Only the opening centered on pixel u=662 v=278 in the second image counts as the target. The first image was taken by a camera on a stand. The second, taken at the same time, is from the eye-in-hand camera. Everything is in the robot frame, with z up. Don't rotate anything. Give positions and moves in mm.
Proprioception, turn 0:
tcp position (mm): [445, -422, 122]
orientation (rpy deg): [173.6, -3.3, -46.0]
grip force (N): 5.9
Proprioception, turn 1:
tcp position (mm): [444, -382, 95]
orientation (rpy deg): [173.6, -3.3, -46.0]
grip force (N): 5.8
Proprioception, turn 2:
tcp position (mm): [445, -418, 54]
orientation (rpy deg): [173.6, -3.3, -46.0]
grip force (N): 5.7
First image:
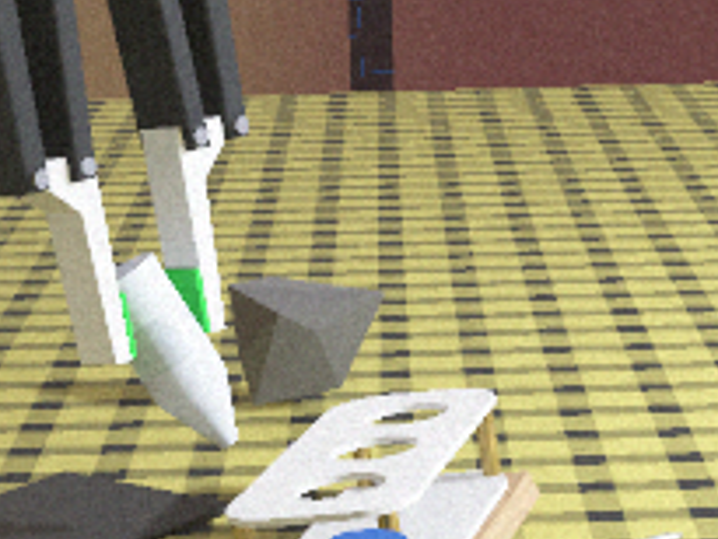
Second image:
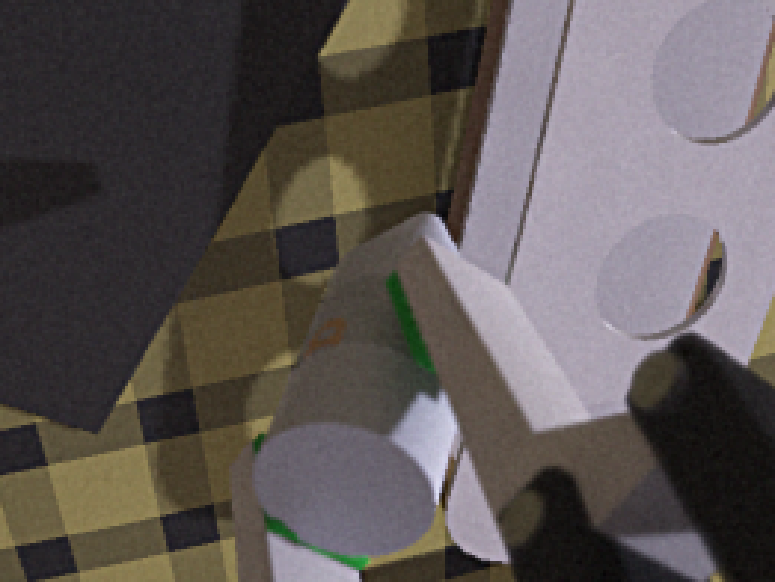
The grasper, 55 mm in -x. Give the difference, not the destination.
[-55, 0, 0]

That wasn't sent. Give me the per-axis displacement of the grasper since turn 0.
[0, 4, -68]
